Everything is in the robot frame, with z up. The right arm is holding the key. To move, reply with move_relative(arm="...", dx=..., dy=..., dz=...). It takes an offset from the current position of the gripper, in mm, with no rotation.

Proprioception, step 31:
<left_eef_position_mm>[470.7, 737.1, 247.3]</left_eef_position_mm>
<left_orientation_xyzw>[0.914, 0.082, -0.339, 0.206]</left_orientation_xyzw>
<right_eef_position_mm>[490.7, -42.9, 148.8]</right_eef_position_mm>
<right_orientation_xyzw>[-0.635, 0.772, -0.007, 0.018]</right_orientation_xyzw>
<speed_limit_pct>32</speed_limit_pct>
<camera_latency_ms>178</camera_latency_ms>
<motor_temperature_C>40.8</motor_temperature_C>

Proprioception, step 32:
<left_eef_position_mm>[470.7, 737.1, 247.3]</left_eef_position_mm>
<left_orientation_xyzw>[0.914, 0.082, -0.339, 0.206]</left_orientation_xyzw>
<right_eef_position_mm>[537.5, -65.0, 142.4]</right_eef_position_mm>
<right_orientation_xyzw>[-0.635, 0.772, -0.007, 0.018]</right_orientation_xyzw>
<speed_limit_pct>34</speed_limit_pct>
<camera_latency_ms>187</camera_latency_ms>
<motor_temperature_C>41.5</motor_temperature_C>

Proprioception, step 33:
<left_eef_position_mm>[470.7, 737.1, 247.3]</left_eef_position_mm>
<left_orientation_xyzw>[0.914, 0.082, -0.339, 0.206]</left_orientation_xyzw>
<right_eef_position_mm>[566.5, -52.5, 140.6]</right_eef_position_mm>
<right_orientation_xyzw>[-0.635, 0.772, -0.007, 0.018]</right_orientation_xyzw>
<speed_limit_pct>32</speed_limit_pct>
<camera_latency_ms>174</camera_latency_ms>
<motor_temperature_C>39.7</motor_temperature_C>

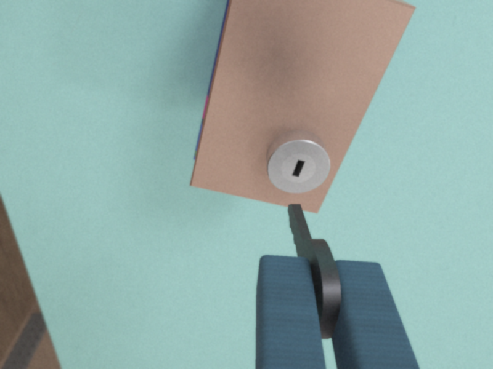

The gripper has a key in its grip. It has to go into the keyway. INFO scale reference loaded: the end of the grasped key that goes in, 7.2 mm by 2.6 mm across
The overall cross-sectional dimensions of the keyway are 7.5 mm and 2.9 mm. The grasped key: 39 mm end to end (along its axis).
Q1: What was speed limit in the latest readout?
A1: 32%

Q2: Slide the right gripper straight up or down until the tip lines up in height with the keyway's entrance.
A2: move_relative(arm="right", dx=0.0, dy=0.0, dz=-37.6)

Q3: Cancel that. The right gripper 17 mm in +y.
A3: move_relative(arm="right", dx=0.0, dy=17.0, dz=0.0)
